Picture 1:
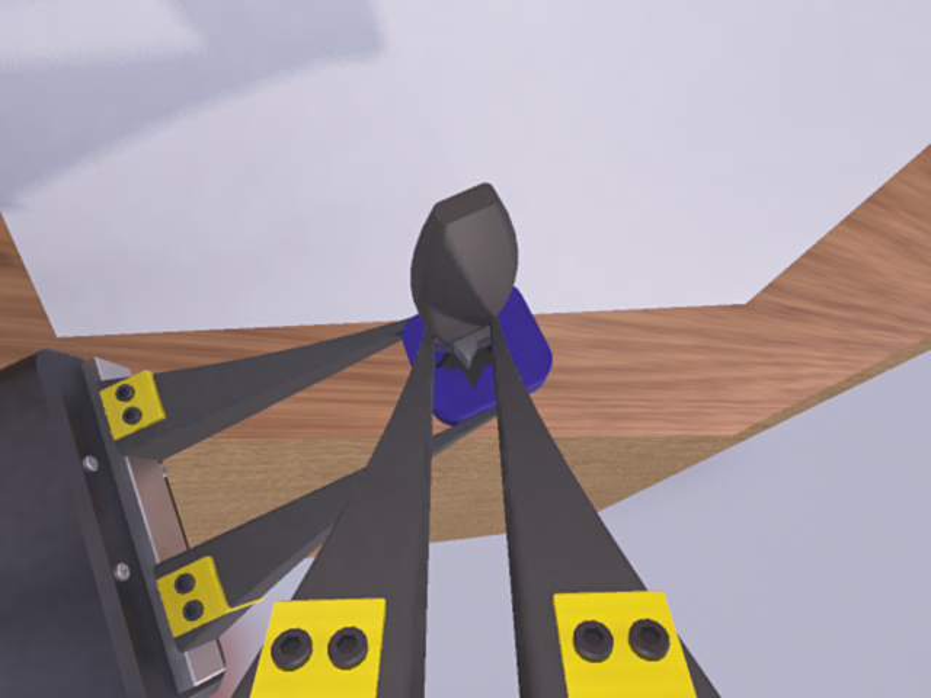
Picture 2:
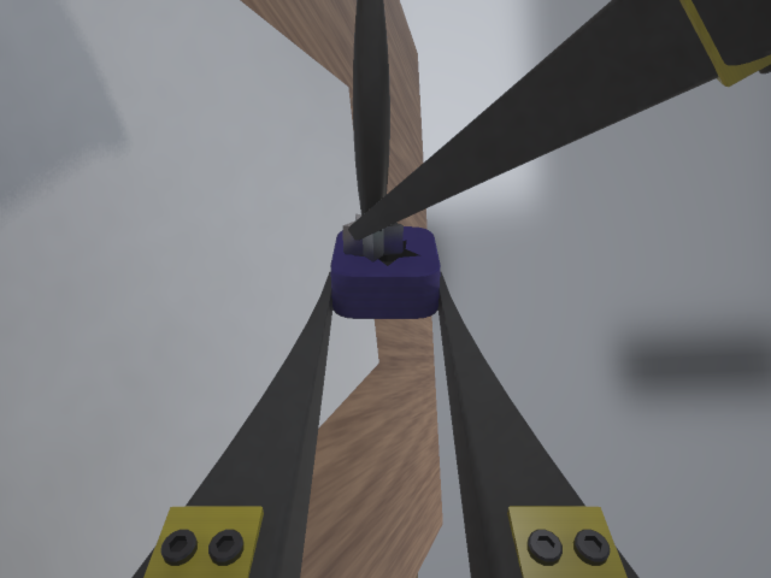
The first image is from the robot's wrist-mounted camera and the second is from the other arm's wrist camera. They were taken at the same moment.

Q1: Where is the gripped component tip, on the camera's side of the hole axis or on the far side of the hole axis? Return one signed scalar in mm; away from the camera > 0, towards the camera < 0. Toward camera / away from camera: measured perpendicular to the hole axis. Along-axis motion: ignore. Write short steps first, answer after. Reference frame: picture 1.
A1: Picture 1: tip at [463, 338], hole at [469, 351]
Picture 2: tip at [373, 250], hole at [387, 251]
Let g be the gap along the axis, d the offset away from picture 1's camera, and s the offset to the right in picture 1
s ≈ -2.0 mm
In picture 1 it looks 4.3 mm out along the axis: 0.28 g + 0.96 d + 0.02 s = 4.3
In picture 2 it looks 0.2 mm out along the axis: 0.91 g + 0.17 d + 0.37 s = 0.2
Solving: g = 0.2 mm, d = 4.5 mm
=> 4.5
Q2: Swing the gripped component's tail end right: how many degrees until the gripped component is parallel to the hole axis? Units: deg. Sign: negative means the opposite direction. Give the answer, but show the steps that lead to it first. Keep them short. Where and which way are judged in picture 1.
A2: Tip at [463, 338]
50 mm back along its center line: [464, 271]
If it were straight, that would be at [461, 273]
The difference has a component of 2.8 px right
At about 4.29 px/mm, that's 2.8 / 4.29 = 0.7 mm
Its tail end leans asin(0.7 / 50) = 1° that way, so its tip points left
=> -1
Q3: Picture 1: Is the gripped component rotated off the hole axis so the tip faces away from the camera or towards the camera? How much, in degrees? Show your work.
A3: If it were straight, the gripped component would be seen about 18° from end-on
It's seen about 18° from end-on
Its tail end leans 18 - 18 = 0°
=> 0 degrees
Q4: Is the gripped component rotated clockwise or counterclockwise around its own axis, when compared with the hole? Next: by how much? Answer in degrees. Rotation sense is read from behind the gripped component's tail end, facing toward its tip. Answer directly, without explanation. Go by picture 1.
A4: 1 degree counterclockwise
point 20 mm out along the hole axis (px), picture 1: [470, 331]
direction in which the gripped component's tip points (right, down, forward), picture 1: [-0.01, 0.29, 0.96]
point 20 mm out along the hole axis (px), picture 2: [387, 194]
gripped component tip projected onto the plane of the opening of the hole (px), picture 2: [373, 251]
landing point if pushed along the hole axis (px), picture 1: [463, 338]
